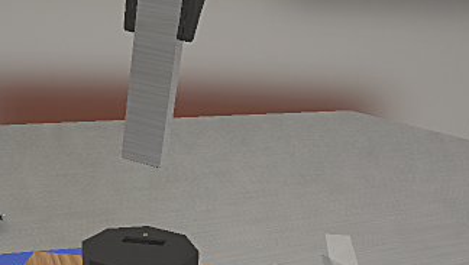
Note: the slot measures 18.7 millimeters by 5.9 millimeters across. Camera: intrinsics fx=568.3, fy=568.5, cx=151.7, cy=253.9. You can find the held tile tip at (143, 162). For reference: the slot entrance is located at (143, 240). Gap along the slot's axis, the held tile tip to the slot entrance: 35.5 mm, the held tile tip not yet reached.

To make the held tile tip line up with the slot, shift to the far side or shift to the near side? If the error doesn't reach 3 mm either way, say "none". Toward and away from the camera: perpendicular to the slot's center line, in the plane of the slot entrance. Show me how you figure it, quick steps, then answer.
Tip at (143, 162), slot at (143, 240)
Gap along the axis ≈ 35.5 mm
Pushed straight in, it lands at (141, 241)
Its miss has a component of 1.0 px to the near side
Scale that way ≈ 0.87 px/mm
Offset = 1.0 / 0.87 = 1.1 mm
So: none
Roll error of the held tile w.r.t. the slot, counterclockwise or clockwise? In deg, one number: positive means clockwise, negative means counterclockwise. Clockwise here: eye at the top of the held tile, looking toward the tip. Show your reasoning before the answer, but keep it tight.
Across its tip, its midline runs from (124, 156) to (162, 167)
Matched to the slot, that would run from (121, 158) to (165, 165)
So it's rolled about 21° clockwise
So: 21
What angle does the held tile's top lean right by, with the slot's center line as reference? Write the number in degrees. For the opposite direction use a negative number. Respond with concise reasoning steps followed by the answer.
Tip at (143, 162)
50 mm back along its center line: (159, 32)
If it were straight, that would be at (147, 31)
The difference has a component of 11.9 px right
At about 2.66 px/mm, that's 11.9 / 2.66 = 4.5 mm
Its top leans asin(4.5 / 50) = 5° that way, so its tip points left
So: 5
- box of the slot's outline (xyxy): [120, 236, 165, 245]
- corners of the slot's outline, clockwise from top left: (123, 236), (165, 239), (163, 245), (120, 241)
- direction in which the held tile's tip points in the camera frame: [-0.12, 0.90, 0.41]
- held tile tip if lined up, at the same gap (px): (145, 161)
